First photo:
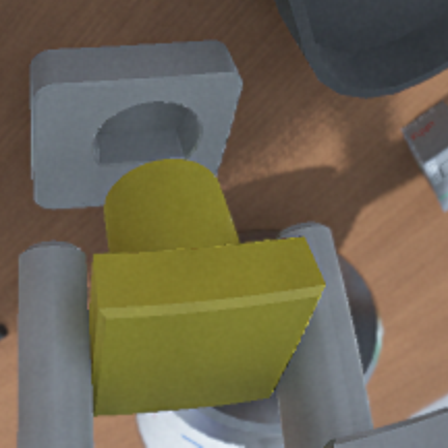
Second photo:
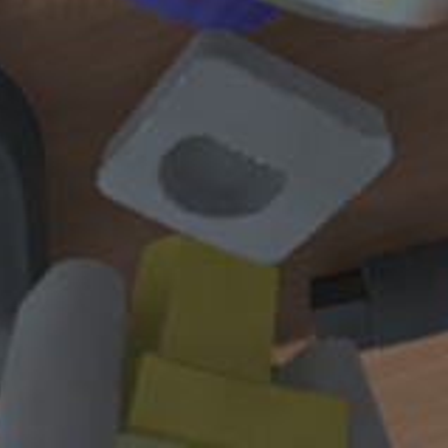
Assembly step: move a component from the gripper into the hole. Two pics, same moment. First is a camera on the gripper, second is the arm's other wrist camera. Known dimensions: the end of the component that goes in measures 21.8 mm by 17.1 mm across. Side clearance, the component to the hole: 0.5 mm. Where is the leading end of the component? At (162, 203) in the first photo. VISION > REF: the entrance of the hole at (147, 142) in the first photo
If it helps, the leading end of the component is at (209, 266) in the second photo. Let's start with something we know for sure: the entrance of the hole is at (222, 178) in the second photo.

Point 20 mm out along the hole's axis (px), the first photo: (167, 219)
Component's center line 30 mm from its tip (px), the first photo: (193, 335)
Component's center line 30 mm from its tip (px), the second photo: (182, 433)
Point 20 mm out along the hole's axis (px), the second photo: (215, 259)
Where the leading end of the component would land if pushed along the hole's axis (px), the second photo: (216, 191)
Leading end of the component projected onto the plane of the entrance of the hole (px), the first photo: (144, 131)
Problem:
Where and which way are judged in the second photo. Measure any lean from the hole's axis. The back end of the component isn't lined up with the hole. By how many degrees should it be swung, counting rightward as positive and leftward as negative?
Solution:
+2°
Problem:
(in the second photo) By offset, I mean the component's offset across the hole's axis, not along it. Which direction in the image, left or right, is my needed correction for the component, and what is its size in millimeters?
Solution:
Right, 0.8 mm
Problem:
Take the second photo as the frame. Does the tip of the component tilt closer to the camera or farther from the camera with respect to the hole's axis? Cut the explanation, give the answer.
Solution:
Closer
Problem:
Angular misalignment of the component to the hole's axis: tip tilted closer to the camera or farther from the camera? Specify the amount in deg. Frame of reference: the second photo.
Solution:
Closer, 10°
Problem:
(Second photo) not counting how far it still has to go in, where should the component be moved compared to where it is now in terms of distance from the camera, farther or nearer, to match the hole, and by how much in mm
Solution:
nearer, 3.6 mm
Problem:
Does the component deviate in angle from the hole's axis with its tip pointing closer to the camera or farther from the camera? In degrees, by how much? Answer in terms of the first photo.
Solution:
Farther, 11°
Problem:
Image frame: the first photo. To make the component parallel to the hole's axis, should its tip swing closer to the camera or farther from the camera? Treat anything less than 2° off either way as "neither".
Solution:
Closer
